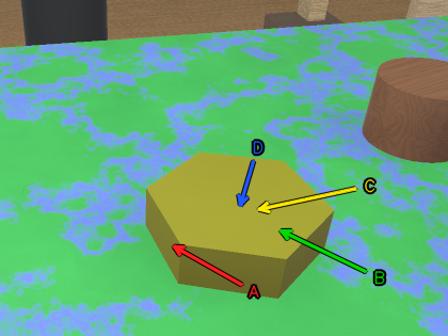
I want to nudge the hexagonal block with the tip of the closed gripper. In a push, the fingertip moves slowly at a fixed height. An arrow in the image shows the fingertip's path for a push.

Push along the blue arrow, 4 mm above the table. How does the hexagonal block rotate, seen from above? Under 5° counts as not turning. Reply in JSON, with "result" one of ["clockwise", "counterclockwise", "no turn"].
{"result": "no turn"}
